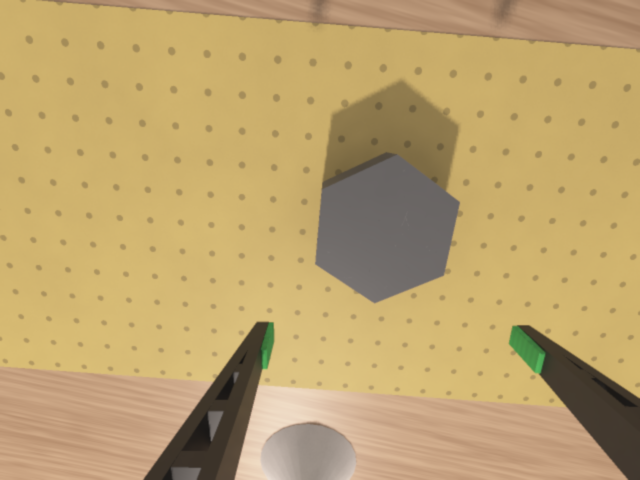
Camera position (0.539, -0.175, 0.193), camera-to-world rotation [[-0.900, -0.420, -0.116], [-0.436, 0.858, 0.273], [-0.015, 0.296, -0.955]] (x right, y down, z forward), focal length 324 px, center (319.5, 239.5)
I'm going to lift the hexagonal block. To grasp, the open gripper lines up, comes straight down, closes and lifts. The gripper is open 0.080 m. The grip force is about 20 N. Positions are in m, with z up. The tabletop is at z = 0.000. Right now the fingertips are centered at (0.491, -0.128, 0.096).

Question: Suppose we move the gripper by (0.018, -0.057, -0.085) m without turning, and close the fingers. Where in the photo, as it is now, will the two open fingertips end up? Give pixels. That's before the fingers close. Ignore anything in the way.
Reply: (309, 146) and (458, 147)

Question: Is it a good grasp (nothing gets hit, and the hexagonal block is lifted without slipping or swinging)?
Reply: No.
